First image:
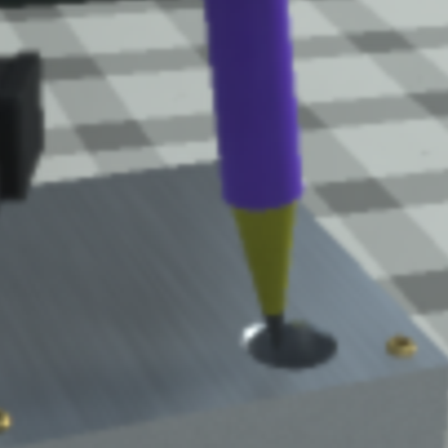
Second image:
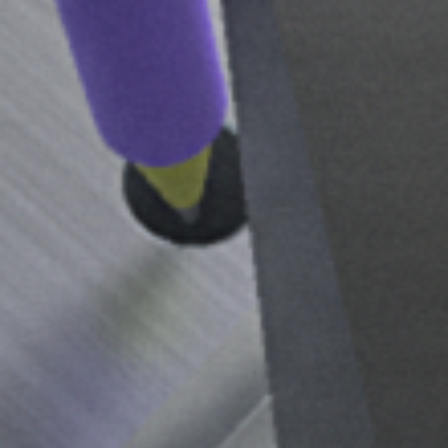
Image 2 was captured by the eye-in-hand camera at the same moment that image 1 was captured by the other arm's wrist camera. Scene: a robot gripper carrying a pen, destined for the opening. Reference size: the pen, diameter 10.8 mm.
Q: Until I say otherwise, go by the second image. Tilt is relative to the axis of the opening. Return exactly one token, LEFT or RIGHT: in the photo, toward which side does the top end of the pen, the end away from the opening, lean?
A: LEFT
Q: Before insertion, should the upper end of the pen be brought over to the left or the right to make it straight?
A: right
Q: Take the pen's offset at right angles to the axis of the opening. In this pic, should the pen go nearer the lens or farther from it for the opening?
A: Farther
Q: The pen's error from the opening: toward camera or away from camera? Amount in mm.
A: Toward camera, 4 mm.
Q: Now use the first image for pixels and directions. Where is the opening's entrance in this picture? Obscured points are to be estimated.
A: (289, 344)
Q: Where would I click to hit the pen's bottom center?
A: (276, 347)
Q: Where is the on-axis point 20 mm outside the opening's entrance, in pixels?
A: (298, 216)
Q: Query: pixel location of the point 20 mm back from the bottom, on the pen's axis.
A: (264, 212)
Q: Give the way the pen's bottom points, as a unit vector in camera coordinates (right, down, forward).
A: [0.08, 0.93, 0.35]
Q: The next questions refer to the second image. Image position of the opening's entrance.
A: (191, 179)
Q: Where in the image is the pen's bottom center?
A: (190, 216)
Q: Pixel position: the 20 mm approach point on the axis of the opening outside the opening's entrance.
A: (201, 80)
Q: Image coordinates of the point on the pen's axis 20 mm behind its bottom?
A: (163, 118)
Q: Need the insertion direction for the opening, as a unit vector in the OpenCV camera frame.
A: [0.00, 0.52, 0.85]
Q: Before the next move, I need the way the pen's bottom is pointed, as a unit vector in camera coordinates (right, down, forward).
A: [0.14, 0.52, 0.84]
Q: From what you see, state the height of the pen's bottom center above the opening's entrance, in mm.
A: 2
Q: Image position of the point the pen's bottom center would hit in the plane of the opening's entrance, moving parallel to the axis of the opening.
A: (189, 224)
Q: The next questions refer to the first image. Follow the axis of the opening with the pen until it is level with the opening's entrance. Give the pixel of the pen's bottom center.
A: (275, 357)
